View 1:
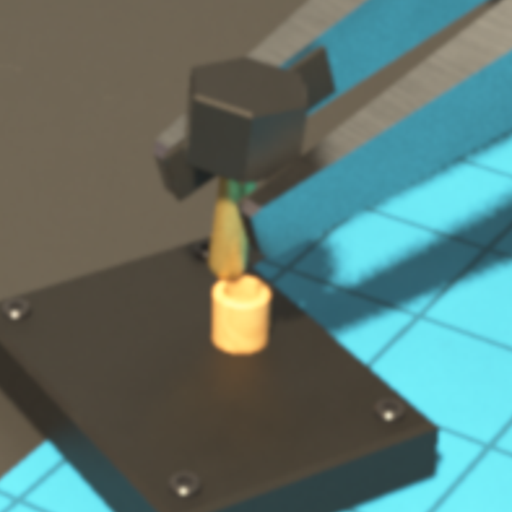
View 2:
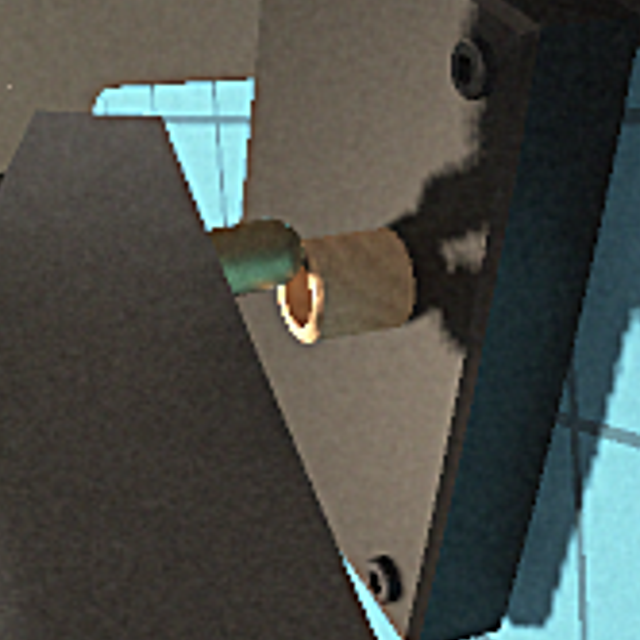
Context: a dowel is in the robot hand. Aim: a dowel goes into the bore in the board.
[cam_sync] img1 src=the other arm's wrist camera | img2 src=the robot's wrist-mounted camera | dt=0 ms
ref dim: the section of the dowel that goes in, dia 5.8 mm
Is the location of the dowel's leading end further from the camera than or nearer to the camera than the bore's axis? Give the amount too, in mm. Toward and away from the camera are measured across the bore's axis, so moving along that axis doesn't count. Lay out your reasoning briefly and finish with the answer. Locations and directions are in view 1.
View 1: tip at x=225, y=276, bore at x=241, y=290
View 2: tip at x=299, y=247, bore at x=297, y=292
Let g be the gap along the axis, d the offset away from view 1's camera, and s the offset to the right in view 1
s ≈ -2.6 mm
In view 1 it looks 2.1 mm out along the axis: 0.84 g + 0.55 d = 2.1
In view 2 it looks -0.7 mm out along the axis: 0.92 g - 0.36 d - 0.14 s = -0.7
Solving: g = 0.2 mm, d = 3.5 mm
Final answer: further, 3.5 mm
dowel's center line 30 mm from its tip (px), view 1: x=246, y=110
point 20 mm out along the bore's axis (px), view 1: x=246, y=181
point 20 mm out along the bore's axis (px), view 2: x=67, y=323
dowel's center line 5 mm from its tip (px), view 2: x=245, y=258
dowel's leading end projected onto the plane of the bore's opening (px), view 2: x=301, y=246
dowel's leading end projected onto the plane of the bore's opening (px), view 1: x=225, y=277

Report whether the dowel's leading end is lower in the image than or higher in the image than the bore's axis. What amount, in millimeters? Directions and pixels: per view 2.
higher, 3.8 mm

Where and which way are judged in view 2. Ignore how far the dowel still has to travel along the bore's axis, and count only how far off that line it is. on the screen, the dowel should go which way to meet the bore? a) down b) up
a
